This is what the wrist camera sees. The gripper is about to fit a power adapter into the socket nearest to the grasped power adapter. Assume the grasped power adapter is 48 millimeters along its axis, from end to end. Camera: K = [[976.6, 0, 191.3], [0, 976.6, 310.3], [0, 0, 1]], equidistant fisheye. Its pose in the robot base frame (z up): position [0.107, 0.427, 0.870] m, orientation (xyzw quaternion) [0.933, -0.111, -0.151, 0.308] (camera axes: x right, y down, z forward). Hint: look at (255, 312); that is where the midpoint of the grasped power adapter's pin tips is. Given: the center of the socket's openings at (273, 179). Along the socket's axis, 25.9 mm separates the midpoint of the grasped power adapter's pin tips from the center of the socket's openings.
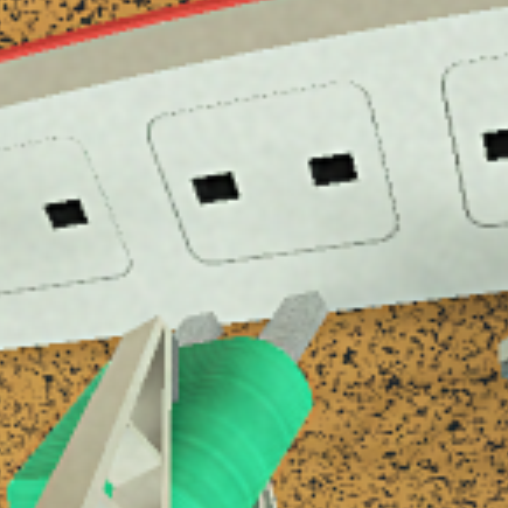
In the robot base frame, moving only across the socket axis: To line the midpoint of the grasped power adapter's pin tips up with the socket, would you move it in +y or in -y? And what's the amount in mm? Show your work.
Move right ≈ -3.1 mm, along [0.88, -0.47, 0.00]
Move away from the camera ≈ -9.6 mm, along [-0.47, -0.88, 0.00]
y: -3.1 × -0.47 + -9.6 × -0.88 = 9.9 mm
=> 9.9 mm +y
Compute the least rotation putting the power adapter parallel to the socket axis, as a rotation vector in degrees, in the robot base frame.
[0, 17, 0]
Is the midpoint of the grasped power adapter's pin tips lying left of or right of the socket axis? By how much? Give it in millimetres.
3.1 mm right
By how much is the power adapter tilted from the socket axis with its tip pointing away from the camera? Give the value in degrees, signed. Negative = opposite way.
-8
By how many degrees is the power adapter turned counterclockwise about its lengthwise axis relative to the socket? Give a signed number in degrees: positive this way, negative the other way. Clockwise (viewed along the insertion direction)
+16
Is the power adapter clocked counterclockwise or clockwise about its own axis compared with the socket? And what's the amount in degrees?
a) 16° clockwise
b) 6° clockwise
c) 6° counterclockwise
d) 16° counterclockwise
d
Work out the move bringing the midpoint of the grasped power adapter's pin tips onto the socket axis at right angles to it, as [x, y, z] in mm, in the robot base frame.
[1.8, 9.9, 0.0]
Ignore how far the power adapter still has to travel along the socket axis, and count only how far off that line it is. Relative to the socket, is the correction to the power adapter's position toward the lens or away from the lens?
Toward the lens
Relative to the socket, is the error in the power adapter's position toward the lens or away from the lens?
Away from the lens
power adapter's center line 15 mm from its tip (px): (212, 372)
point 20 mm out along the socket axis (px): (255, 240)
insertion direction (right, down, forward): [0.21, -0.61, 0.76]
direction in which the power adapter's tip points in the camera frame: [0.48, -0.61, 0.63]
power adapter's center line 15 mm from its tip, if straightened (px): (238, 372)
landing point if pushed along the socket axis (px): (277, 226)
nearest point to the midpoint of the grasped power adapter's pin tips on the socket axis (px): (249, 261)
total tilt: 17°
